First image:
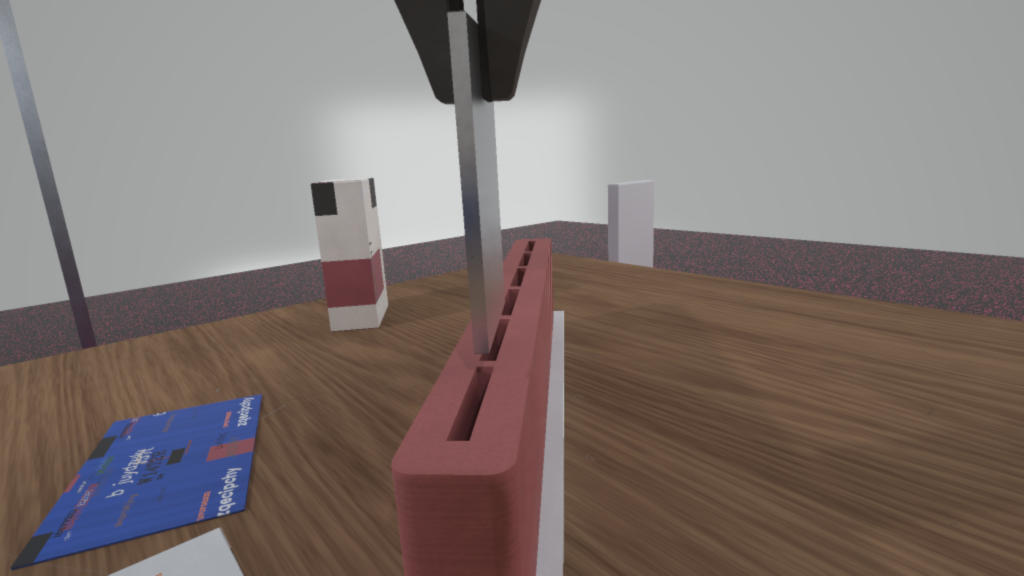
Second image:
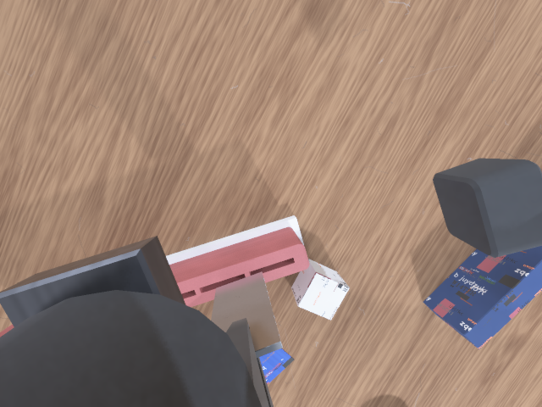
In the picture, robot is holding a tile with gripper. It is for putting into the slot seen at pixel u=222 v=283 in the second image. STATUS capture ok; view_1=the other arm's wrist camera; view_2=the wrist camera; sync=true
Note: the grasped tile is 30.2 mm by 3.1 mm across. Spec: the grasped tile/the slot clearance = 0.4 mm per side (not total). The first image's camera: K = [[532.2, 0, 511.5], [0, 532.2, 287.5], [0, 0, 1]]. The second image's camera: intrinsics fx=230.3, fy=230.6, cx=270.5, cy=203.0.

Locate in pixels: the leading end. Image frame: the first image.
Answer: (491, 325)

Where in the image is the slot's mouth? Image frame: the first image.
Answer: (496, 337)

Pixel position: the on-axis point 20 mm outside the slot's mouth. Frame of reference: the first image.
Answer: (491, 259)

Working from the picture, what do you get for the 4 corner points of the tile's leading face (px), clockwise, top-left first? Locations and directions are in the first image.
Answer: (493, 303), (505, 303), (489, 354), (474, 354)

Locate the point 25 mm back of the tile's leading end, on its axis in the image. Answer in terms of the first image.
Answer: (484, 216)

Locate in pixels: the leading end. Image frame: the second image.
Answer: (239, 281)

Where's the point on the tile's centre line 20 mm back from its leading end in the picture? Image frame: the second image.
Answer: (240, 298)

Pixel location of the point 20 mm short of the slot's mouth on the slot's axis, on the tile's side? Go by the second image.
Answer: (218, 301)

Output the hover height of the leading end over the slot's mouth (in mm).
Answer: 7.2

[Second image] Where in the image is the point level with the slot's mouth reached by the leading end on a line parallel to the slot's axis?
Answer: (240, 276)

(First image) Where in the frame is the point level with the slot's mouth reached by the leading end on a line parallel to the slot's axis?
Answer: (493, 355)

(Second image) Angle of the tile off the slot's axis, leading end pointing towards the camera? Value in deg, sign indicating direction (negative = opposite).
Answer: -2.2

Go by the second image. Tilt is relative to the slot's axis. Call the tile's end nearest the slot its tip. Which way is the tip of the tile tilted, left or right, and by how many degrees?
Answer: Left, 3.3 degrees

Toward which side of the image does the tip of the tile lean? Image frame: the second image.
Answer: Left

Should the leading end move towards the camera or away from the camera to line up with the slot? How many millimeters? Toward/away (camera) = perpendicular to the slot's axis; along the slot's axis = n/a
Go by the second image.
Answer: 6.4 mm away

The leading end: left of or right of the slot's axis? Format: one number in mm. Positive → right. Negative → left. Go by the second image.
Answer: +10.8

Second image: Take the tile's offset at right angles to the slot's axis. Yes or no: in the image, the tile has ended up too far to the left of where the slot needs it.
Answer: No

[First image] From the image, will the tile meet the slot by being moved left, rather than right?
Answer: No
